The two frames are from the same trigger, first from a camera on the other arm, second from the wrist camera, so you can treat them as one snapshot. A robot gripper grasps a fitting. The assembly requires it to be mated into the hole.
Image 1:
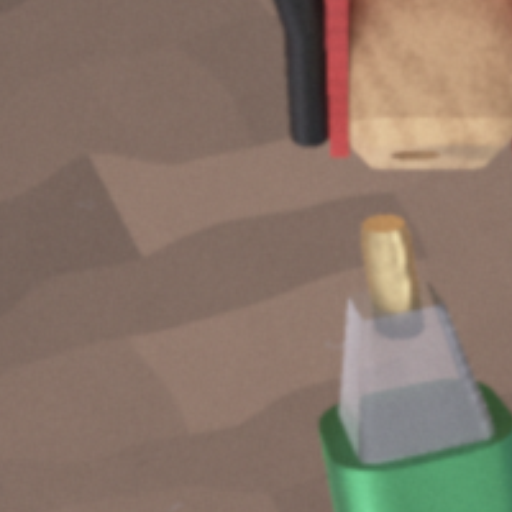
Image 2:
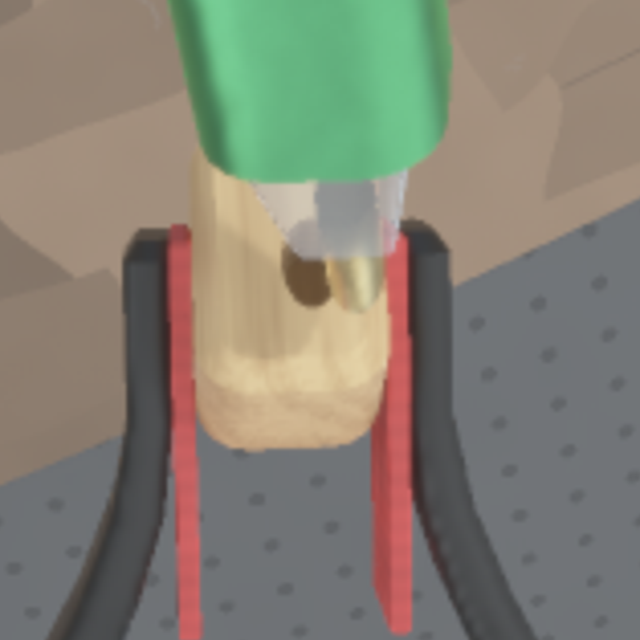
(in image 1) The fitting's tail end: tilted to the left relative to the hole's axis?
no

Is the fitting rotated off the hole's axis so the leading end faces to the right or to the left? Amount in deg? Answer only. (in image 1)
8 deg left

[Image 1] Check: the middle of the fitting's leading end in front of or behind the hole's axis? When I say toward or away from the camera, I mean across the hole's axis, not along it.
in front

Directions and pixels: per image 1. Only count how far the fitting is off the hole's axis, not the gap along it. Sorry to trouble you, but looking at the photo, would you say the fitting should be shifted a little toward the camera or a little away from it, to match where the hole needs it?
away

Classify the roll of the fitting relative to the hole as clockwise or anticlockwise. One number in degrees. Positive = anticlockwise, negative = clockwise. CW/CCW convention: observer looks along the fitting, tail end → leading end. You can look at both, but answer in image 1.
-9

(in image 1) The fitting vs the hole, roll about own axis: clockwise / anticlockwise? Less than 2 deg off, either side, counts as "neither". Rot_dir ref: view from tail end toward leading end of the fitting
clockwise

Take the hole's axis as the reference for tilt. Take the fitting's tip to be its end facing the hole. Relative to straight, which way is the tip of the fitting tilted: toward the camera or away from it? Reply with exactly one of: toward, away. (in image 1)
toward

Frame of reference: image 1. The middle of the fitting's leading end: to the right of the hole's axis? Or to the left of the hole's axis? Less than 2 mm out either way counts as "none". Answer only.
left

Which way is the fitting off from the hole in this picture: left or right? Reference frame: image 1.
left

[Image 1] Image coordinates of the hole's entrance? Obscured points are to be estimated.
[415, 155]

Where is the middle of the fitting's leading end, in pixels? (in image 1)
[383, 223]

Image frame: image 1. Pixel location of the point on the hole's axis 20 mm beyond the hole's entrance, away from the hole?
[415, 337]

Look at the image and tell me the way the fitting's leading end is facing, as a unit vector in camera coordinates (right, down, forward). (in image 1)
[-0.15, -0.97, -0.18]

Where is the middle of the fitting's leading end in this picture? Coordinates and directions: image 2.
[359, 282]

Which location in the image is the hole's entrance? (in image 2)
[310, 262]

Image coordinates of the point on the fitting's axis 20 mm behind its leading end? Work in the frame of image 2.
[331, 115]

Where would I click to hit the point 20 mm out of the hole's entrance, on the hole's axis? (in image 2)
[320, 151]

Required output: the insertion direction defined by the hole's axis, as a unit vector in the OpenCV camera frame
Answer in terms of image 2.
[0.02, 0.64, 0.77]

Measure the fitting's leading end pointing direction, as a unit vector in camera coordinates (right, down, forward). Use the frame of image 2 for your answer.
[0.18, 0.82, 0.54]

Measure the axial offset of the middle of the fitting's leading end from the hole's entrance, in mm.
7.9

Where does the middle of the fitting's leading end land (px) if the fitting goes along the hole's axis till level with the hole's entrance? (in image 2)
[353, 321]

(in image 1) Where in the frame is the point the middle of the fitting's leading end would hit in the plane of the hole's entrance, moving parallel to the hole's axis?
[383, 148]

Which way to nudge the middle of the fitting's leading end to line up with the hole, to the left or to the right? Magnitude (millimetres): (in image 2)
4.7 mm left

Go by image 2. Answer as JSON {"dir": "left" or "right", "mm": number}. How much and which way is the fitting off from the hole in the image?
{"dir": "right", "mm": 4.7}
